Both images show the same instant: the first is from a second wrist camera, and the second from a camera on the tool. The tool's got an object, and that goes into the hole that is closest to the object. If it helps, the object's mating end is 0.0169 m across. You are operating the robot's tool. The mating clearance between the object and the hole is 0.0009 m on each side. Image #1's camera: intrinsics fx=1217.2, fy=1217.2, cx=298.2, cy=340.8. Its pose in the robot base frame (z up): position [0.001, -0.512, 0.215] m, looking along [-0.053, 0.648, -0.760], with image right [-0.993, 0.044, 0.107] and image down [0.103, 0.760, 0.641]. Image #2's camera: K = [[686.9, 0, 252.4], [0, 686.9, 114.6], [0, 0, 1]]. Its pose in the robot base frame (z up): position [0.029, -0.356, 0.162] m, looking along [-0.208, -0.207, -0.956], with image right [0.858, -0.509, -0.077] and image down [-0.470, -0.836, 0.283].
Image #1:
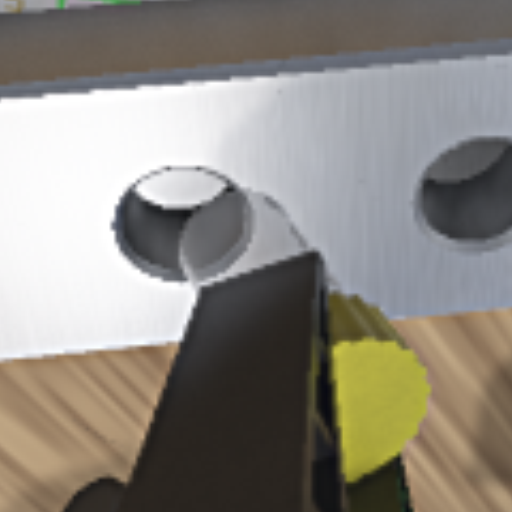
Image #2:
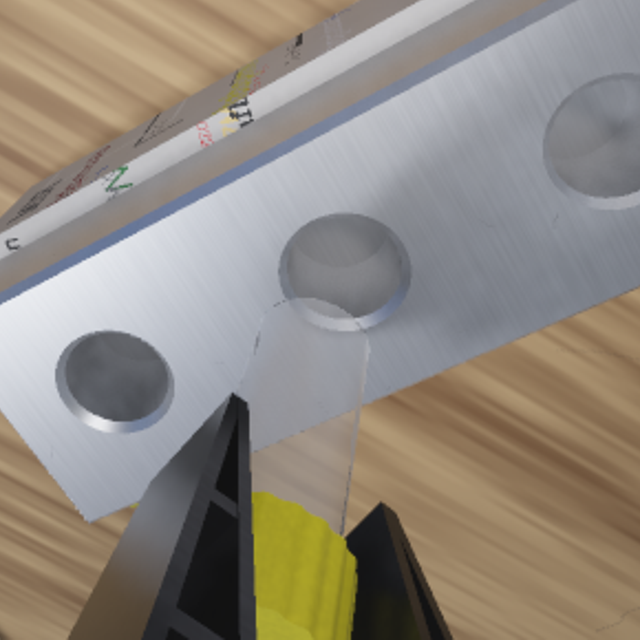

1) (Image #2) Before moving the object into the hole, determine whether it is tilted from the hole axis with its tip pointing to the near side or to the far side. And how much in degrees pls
Near side, 11 degrees
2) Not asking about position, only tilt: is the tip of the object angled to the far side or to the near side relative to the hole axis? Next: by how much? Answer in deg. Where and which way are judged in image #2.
Near side, 11 degrees
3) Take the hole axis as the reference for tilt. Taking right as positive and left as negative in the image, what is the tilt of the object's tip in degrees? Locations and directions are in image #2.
11°
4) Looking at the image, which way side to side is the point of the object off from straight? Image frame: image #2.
Right
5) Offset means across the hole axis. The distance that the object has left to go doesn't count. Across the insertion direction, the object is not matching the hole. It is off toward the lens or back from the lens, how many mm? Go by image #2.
Back from the lens, 5.6 mm.
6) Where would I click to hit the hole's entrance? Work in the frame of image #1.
(183, 226)
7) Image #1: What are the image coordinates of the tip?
(233, 240)
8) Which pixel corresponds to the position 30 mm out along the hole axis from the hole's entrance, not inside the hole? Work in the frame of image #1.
(191, 355)
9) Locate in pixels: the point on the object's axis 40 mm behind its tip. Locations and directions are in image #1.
(337, 399)
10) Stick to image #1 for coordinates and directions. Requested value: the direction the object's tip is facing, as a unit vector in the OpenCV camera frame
[-0.35, -0.53, 0.77]
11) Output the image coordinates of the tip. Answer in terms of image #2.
(314, 336)
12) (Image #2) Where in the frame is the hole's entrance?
(344, 273)
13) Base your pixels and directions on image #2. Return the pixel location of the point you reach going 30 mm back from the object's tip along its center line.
(268, 526)
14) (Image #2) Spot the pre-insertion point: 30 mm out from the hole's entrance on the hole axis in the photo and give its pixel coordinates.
(357, 399)
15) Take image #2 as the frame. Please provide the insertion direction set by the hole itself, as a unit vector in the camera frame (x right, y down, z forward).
[0.08, -0.28, 0.96]
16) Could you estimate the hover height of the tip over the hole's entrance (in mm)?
8.8 mm
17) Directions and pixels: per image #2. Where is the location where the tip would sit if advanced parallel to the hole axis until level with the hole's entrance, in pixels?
(313, 304)
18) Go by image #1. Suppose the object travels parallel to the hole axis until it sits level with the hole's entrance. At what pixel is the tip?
(229, 206)
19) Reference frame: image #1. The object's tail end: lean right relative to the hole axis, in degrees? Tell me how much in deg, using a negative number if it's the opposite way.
+14
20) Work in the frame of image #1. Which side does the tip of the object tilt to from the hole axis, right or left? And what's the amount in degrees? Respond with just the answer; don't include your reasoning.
Left, 14 degrees
